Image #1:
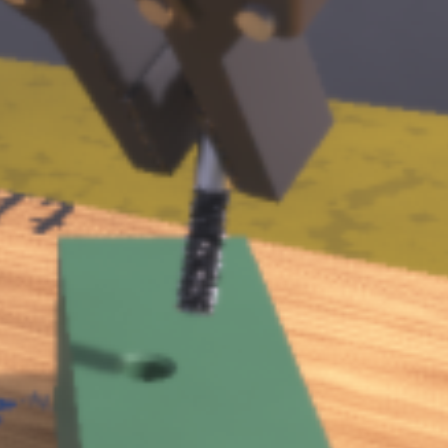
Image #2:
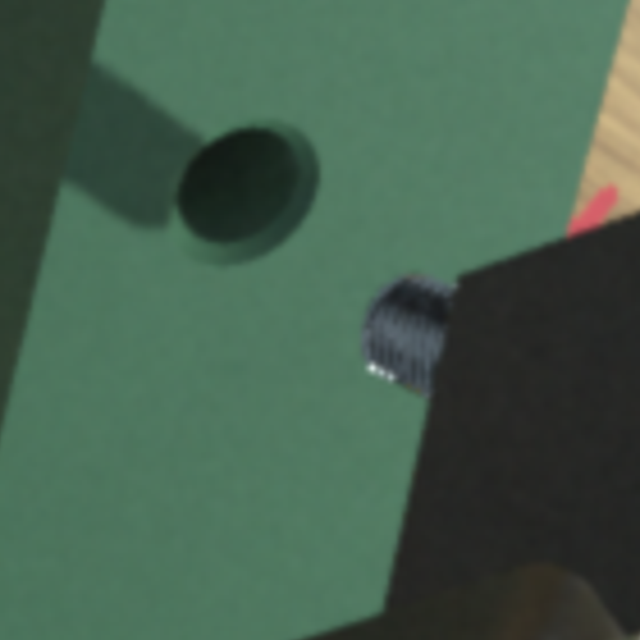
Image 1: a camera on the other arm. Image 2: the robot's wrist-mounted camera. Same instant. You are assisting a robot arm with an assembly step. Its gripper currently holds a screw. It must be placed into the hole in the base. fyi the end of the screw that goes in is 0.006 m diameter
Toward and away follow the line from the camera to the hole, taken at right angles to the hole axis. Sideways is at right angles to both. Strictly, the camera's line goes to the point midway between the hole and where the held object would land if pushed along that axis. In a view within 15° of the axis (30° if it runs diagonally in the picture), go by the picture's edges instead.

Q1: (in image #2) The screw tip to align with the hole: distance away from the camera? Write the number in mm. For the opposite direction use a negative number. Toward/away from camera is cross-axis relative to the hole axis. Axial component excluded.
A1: -6.5

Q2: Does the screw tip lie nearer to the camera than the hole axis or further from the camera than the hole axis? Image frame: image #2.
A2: Further

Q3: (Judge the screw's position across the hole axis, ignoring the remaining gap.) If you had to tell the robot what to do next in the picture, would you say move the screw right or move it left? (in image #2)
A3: I'd say move it left.

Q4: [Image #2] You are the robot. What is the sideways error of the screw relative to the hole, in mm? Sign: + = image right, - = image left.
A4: +2.4 mm
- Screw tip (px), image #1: (194, 311)
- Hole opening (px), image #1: (145, 366)
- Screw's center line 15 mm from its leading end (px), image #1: (209, 209)
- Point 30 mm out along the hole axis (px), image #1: (154, 178)
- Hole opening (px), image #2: (244, 192)
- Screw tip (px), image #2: (402, 323)
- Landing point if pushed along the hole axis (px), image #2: (331, 235)
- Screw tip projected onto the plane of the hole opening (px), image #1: (190, 375)

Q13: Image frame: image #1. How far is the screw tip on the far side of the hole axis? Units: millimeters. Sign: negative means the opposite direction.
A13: -1.9

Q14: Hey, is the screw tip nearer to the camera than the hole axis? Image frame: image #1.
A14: Yes
